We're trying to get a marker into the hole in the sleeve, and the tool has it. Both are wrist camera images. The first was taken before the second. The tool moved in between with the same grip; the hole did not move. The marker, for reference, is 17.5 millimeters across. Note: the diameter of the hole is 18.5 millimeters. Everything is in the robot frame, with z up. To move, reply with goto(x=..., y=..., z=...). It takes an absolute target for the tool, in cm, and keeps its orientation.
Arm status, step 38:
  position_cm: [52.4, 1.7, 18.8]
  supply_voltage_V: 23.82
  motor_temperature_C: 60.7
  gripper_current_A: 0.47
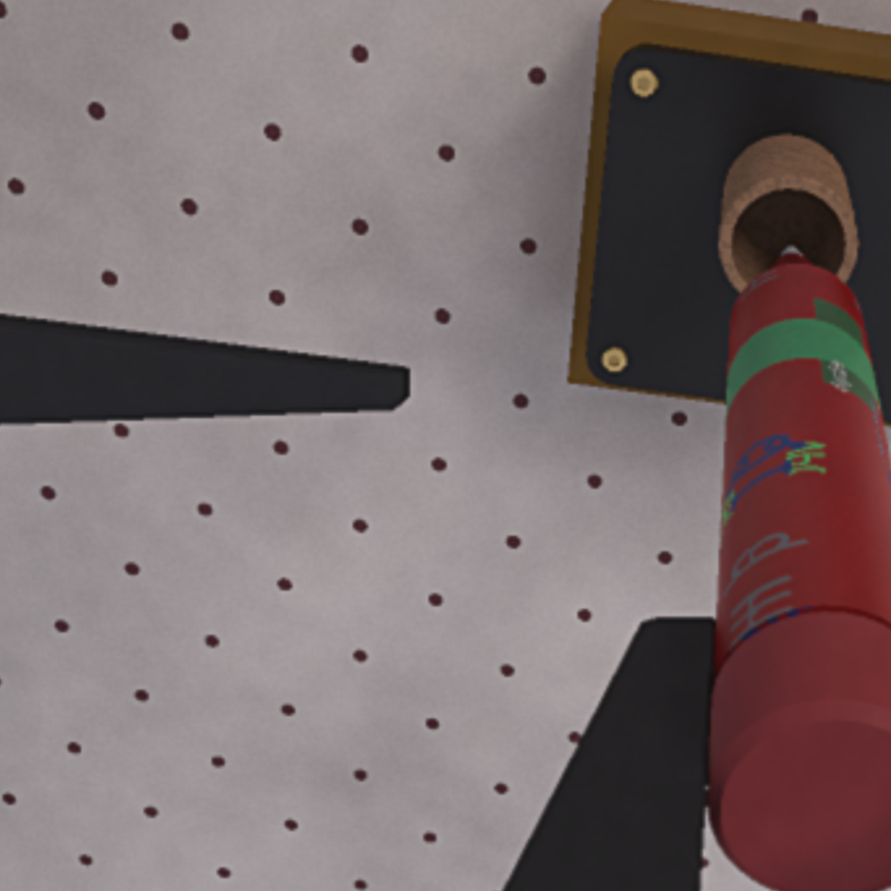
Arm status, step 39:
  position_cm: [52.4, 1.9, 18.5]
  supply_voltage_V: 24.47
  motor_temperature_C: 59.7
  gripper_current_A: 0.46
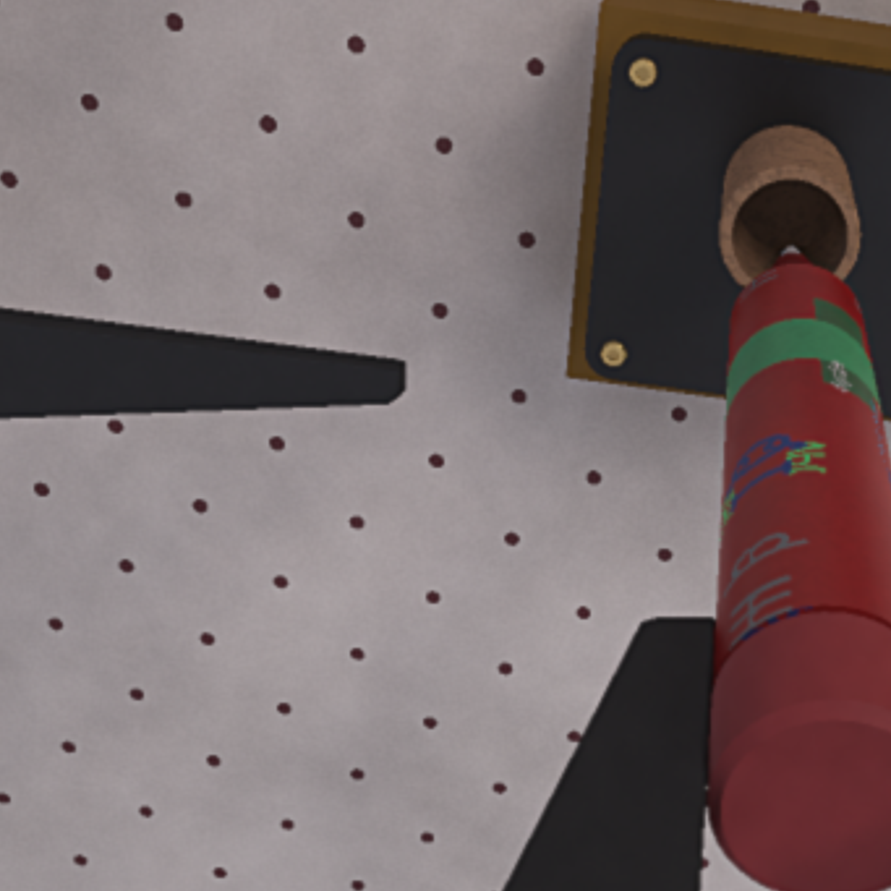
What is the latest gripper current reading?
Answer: 0.46 A
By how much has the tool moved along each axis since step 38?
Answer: [0.0, 0.2, -0.3]
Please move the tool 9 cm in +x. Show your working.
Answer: Now at [52.4, 1.9, 18.5]
Move by [9.0, 0.0, 0.0]
x: 52.4 + 9.0 = 61.4
y: 1.9 + 0.0 = 1.9
z: 18.5 + 0.0 = 18.5
Final answer: goto(x=61.4, y=1.9, z=18.5)
